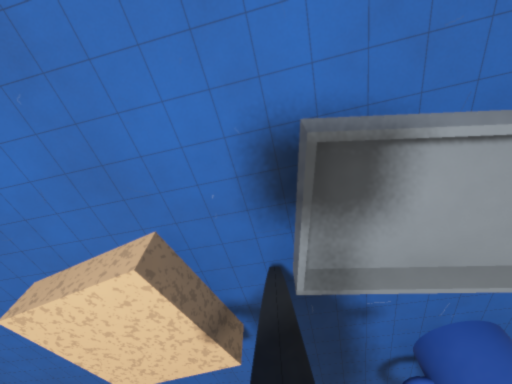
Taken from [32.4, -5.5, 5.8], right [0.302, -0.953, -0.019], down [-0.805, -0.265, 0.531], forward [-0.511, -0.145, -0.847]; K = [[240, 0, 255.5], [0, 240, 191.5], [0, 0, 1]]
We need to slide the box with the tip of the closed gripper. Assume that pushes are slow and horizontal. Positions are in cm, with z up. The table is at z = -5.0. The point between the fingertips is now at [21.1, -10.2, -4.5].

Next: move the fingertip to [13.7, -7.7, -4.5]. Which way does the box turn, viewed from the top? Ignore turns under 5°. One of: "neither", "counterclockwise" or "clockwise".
clockwise

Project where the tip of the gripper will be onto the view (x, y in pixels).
[212, 322]

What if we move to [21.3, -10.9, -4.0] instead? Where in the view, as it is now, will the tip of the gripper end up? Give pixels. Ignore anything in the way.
[287, 275]

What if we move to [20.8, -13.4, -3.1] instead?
[324, 300]

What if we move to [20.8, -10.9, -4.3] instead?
[283, 277]
